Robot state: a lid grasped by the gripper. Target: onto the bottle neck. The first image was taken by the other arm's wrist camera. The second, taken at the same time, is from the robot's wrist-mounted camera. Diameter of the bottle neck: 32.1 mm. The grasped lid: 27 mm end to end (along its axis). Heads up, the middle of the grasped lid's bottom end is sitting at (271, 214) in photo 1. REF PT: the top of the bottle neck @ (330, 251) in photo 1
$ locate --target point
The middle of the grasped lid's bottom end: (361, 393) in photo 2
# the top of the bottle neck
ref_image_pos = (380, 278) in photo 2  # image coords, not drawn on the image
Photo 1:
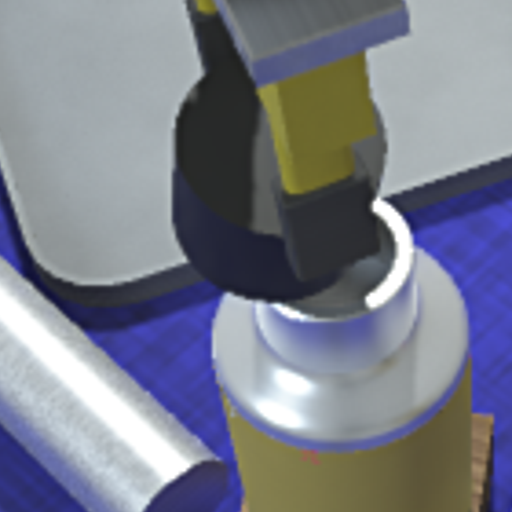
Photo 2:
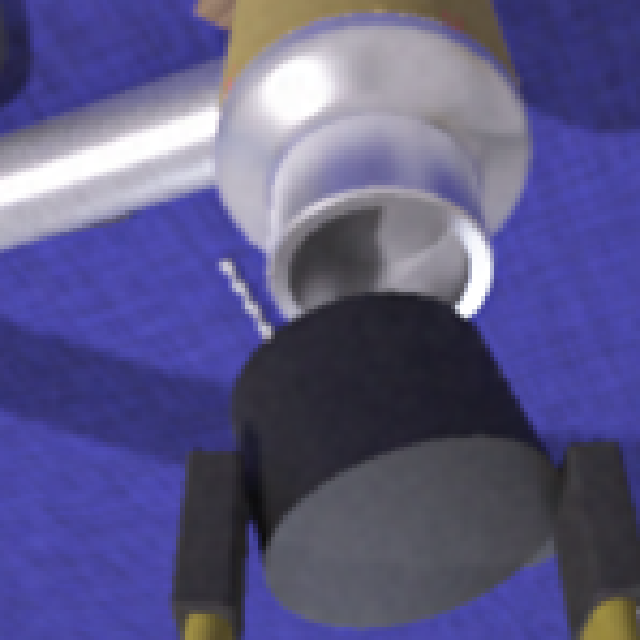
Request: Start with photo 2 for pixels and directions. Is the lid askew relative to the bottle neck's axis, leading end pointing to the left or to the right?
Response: Left

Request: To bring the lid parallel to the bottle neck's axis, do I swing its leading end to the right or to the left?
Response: Right

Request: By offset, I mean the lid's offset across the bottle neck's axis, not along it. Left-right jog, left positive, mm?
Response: -3.4 mm

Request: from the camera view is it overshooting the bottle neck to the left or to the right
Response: to the left

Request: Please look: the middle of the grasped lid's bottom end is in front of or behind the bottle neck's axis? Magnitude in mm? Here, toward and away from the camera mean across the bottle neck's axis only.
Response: Behind, 9.4 mm

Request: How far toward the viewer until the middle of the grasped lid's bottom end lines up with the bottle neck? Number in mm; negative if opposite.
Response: 9.4

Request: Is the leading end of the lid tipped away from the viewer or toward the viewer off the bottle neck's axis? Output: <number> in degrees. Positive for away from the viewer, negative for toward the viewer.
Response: 5

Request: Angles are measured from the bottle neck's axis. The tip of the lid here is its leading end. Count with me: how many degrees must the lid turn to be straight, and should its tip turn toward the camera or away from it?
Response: 5 degrees, toward the camera.
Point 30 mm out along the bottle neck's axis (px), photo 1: (317, 150)
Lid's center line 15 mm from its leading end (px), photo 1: (276, 174)
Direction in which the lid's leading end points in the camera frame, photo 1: [-0.13, 0.41, 0.90]
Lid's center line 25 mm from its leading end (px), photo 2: (414, 530)
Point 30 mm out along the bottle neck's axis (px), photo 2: (391, 446)
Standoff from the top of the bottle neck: 13.4 mm
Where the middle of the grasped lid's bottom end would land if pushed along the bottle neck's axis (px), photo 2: (359, 325)
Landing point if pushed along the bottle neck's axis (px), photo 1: (278, 257)
